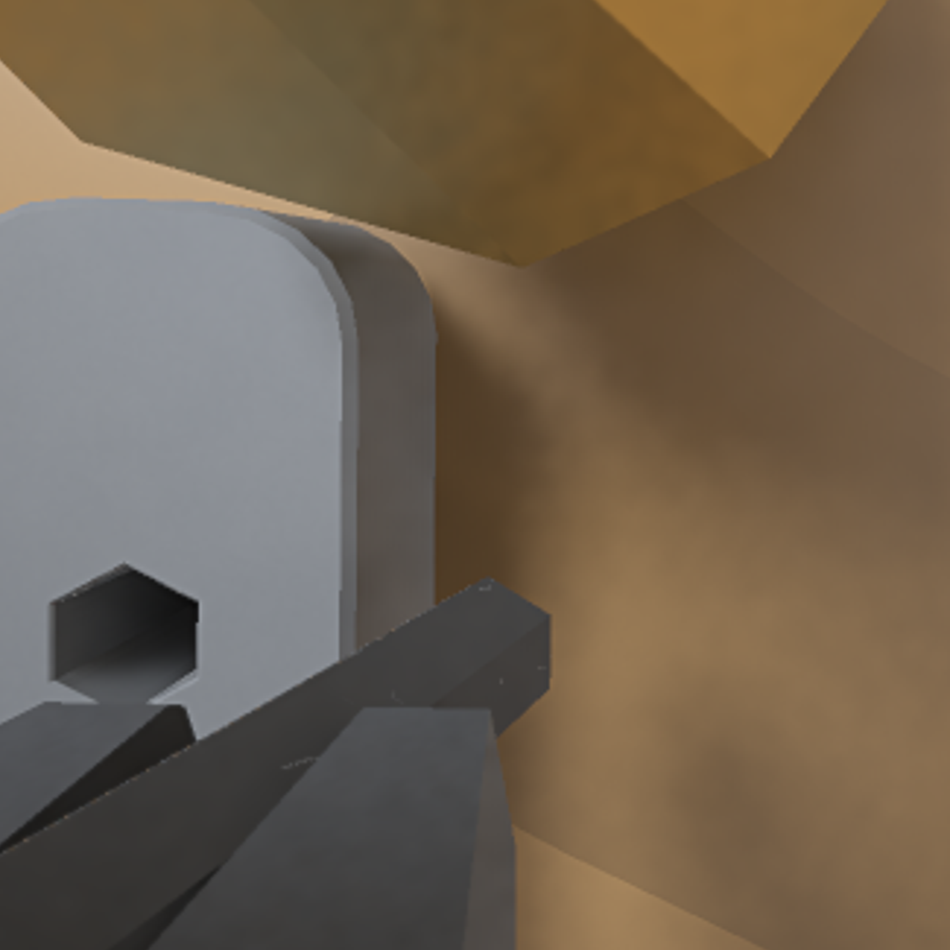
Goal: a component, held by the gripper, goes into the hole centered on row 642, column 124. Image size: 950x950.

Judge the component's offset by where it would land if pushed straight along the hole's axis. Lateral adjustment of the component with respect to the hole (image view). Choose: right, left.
Left

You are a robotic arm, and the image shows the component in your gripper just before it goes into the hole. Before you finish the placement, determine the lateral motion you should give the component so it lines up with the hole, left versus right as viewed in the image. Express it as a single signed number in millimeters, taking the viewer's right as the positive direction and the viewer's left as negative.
-28 mm

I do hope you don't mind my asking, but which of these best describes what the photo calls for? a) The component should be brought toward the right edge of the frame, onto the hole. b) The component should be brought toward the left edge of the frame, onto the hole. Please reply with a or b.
b

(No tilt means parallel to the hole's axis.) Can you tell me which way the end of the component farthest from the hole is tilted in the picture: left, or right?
Left

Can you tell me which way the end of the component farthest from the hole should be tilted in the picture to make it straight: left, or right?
Right

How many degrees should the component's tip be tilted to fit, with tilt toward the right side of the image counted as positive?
-11°
